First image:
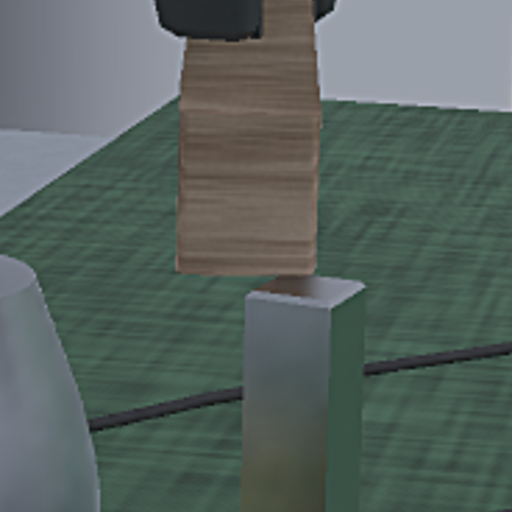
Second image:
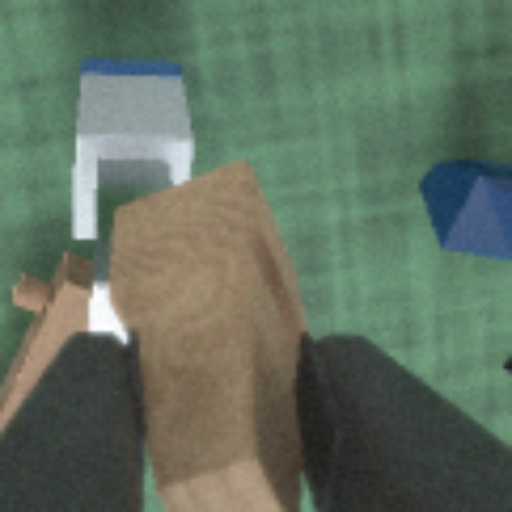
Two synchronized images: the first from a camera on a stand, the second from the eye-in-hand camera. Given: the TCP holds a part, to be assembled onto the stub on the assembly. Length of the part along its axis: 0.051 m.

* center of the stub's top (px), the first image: [306, 286]
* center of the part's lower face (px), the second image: [206, 243]
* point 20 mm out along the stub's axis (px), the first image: [310, 126]
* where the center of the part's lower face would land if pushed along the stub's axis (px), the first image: [244, 260]
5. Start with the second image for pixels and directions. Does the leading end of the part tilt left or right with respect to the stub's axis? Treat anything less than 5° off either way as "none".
none
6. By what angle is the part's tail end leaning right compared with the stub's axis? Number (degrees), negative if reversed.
-2
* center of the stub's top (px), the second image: [137, 326]
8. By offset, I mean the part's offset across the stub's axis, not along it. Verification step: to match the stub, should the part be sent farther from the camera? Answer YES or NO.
YES
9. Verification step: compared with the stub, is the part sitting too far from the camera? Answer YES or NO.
NO
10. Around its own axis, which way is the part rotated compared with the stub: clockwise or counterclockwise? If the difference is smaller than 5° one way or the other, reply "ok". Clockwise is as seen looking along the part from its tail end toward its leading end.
counterclockwise
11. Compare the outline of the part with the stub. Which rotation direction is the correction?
Clockwise
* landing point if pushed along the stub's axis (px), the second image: [206, 241]
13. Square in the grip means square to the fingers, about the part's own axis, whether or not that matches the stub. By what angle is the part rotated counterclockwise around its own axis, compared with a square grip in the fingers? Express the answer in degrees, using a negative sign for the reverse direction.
+26
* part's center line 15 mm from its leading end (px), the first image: [247, 141]
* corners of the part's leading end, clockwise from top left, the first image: [176, 235], [308, 237], [315, 277], [175, 275]
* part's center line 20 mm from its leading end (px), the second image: [213, 328]
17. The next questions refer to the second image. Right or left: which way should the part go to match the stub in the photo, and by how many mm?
Left, 9.3 mm
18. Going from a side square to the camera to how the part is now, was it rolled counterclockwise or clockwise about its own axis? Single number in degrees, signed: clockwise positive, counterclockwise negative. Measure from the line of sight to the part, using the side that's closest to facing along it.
-18
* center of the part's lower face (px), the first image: [244, 255]
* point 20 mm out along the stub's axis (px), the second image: [140, 416]
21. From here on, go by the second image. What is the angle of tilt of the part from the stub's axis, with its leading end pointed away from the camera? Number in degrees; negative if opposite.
-1
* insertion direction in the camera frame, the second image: [-0.02, -0.44, 0.90]
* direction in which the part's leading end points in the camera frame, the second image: [0.01, -0.47, 0.88]
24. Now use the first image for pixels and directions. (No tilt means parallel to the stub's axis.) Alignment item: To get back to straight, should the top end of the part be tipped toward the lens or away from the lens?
The top end should be tipped 2° away from the lens.
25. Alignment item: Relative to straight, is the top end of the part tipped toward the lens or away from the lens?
The top end is tipped 2° toward the lens.
